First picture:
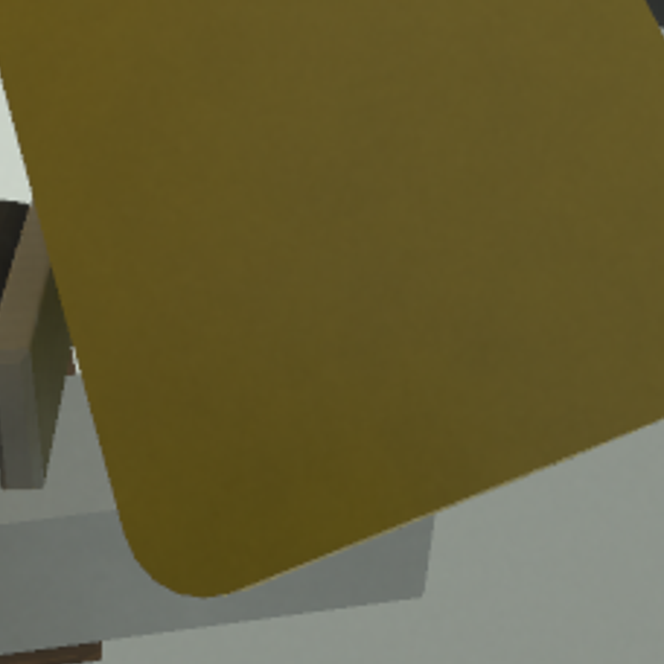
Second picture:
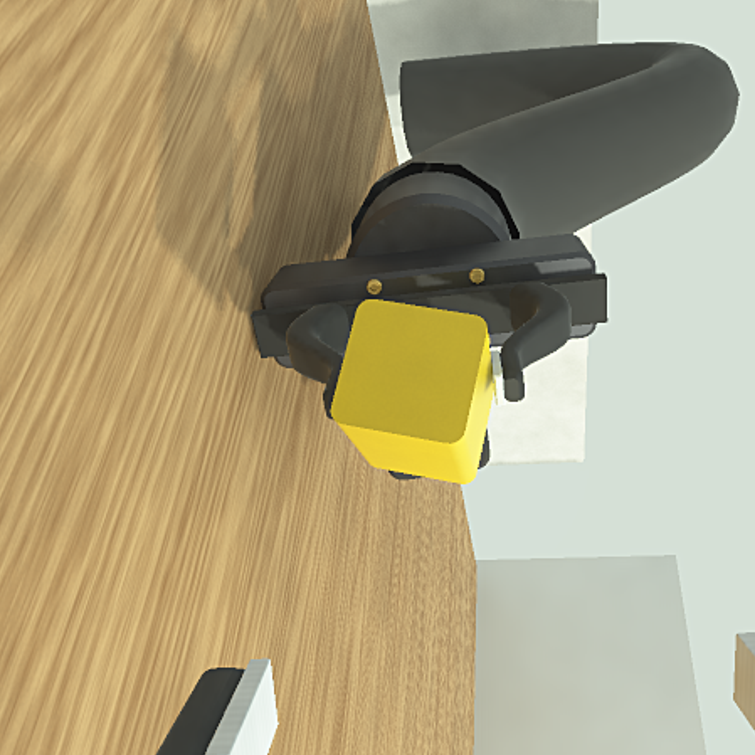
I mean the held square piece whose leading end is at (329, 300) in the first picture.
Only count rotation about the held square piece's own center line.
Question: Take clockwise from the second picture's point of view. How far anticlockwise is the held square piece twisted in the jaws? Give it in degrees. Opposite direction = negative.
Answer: -17
